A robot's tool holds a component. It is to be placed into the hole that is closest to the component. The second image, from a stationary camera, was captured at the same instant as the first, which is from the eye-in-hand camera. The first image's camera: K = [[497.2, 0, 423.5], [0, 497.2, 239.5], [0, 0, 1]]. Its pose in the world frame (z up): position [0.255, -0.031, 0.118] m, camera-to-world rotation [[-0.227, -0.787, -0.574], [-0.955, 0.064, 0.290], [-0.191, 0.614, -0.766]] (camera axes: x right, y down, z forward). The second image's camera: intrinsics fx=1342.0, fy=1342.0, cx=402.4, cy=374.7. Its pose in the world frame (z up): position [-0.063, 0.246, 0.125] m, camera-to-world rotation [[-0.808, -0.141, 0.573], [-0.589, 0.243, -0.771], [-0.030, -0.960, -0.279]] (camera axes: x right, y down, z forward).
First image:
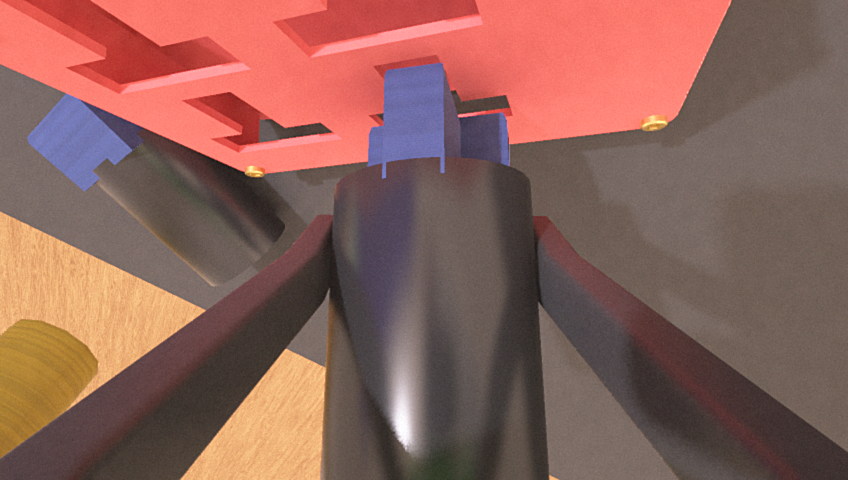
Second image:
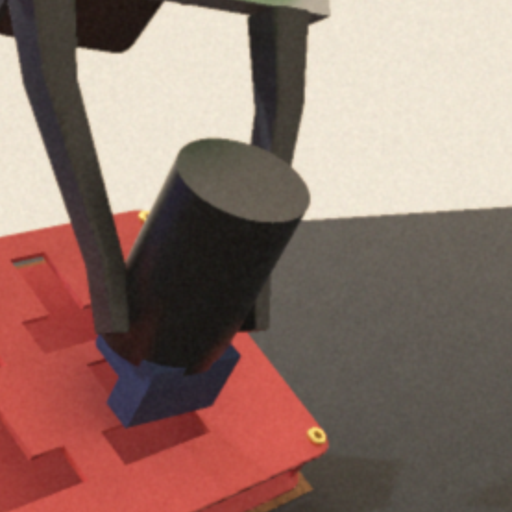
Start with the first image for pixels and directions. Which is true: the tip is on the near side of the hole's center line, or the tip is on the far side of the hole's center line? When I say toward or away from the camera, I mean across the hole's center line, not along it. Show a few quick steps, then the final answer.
The first image: tip at (430, 107), hole at (428, 97)
The second image: tip at (138, 380), hole at (136, 403)
Let g be the gap along the axis, d the offset away from the first image's camera, and s the offset to the right in the first image
s ≈ 0.3 mm
In the first image it looks 2.2 mm out along the axis: 0.9 g + 0.43 d = 2.2
In the second image it looks 5.7 mm out along the axis: 0.71 g - 0.48 d + 0.51 s = 5.7
Solving: g = 4.7 mm, d = -4.7 mm
Final answer: Near side
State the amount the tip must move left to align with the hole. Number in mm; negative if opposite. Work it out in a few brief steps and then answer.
Tip at (430, 107), hole at (428, 97)
Gap along the axis ≈ 4.6 mm
Pushed straight in, it lands at (430, 87)
Its miss has a component of 1.5 px right
Scale that way ≈ 4.54 px/mm
Offset = 1.5 / 4.54 = 0.3 mm
Final answer: 0.3
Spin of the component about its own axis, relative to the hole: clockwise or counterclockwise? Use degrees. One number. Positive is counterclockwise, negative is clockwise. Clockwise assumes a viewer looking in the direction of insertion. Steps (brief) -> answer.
Across its tip, its midline runs from (364, 115) to (500, 99)
Matched to the hole, that would run from (366, 118) to (500, 96)
So it's rolled about 5° clockwise
Final answer: -5
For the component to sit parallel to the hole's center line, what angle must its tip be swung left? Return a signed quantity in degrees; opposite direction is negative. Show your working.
Tip at (430, 107)
50 mm back along its center line: (432, 345)
If it were straight, that would be at (435, 345)
The difference has a component of 3.2 px left
At about 5.2 px/mm, that's 3.2 / 5.2 = 0.6 mm
Its back end leans asin(0.6 / 50) = 1° that way, so its tip points right
Final answer: 1
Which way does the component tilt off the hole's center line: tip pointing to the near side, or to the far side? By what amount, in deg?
6 deg to the far side
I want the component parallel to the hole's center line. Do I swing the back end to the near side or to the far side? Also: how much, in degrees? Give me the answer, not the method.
6 deg to the far side
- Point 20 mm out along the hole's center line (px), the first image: (430, 183)
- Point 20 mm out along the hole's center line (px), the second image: (166, 360)
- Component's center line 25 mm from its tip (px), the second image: (171, 318)
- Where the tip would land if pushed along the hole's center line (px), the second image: (131, 390)
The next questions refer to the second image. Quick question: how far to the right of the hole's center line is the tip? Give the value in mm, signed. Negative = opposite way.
-3.1
